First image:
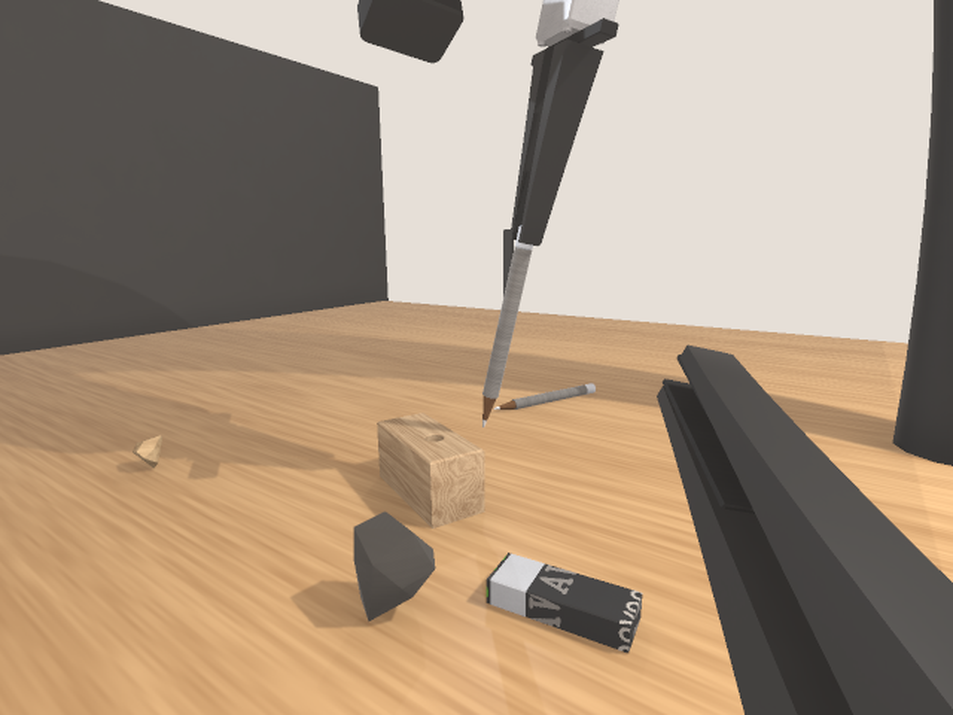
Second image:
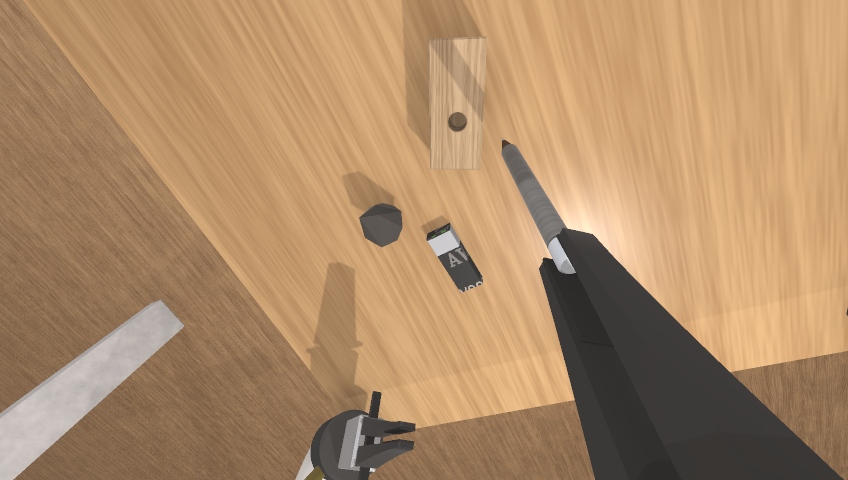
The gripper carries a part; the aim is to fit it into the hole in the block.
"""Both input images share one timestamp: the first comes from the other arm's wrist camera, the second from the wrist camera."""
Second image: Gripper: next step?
Tilt the part's tail end 8° to the left and 10° toward the top of the picture, pivoting on its leading end. Move the part 30.8 mm to the left and 9.7 mm toward the top of the picture. Then guide it straight in.
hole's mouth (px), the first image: (433, 437)
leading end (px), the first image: (483, 427)
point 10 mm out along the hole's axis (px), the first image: (433, 422)
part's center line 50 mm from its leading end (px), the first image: (499, 355)
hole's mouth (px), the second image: (457, 122)
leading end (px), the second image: (502, 138)
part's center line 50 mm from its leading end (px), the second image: (520, 171)
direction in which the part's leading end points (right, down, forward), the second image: [-0.01, -0.60, 0.80]
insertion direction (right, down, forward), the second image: [0.13, -0.45, 0.88]
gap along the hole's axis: 4.1 mm
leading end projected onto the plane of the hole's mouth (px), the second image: (502, 137)
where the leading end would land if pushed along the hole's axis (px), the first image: (483, 433)

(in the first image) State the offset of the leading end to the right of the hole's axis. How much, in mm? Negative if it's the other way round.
+31.8

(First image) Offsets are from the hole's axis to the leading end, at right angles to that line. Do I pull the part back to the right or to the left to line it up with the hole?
left

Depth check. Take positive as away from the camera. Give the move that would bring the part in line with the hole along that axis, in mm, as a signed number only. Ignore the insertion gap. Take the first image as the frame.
-5.8

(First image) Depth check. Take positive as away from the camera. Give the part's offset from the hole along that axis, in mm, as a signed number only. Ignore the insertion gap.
+5.8
